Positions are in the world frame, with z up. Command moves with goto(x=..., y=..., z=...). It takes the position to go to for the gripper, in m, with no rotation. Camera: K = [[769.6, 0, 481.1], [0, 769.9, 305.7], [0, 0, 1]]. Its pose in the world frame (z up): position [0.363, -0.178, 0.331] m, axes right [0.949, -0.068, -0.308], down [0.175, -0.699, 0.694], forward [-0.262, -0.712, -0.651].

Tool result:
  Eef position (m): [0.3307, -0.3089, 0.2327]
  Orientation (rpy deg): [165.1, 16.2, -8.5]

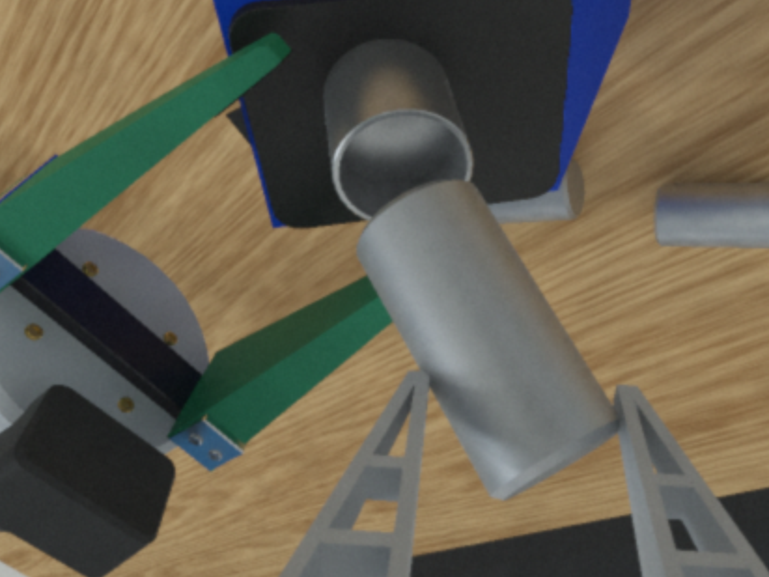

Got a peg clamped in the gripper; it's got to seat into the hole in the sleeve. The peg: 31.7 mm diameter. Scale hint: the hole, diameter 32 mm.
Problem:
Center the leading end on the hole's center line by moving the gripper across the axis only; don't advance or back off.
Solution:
goto(x=0.3307, y=-0.3090, z=0.2327)
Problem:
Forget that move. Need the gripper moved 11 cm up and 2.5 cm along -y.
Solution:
goto(x=0.3307, y=-0.3339, z=0.3427)
